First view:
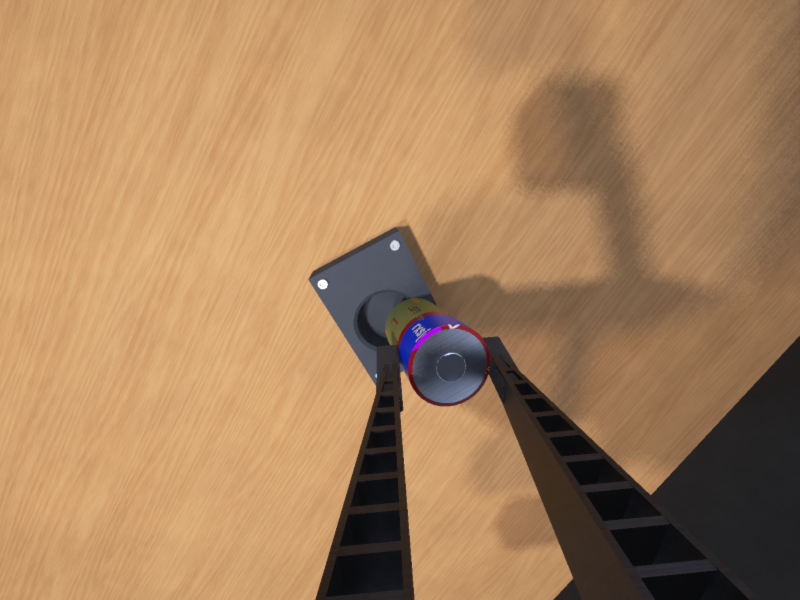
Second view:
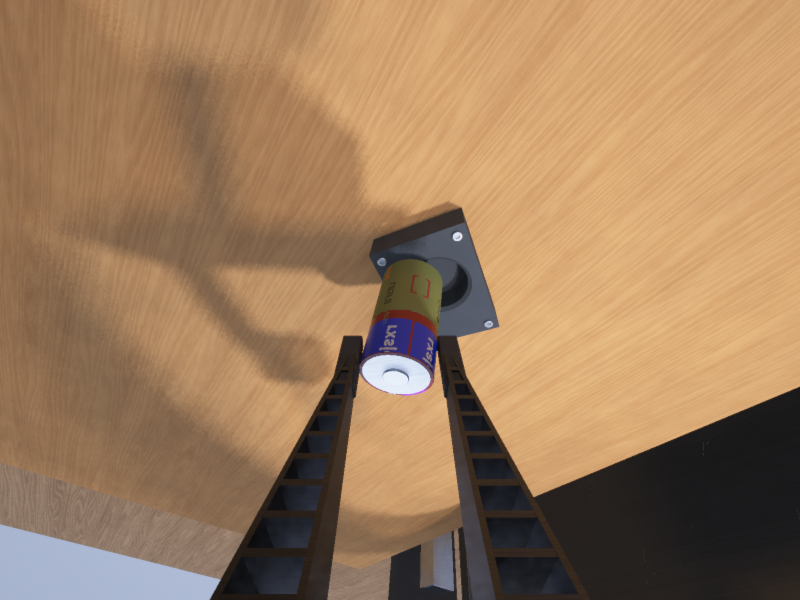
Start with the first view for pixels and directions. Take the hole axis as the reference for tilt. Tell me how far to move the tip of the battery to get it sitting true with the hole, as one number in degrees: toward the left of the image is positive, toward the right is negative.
-6°

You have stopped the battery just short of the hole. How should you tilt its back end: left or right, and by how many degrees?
Left, 6°

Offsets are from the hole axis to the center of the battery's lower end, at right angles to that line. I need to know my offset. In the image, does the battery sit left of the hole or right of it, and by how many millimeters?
Right of it, 13.4 mm

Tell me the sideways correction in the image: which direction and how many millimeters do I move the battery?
Left, 13.4 mm

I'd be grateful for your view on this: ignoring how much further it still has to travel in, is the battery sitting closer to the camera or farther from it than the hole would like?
farther

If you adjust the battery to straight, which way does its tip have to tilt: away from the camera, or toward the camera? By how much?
Toward the camera, 7 degrees

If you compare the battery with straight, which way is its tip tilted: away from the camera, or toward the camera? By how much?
Away from the camera, 7 degrees

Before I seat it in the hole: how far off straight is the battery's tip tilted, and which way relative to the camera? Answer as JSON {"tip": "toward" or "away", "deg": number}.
{"tip": "away", "deg": 7}
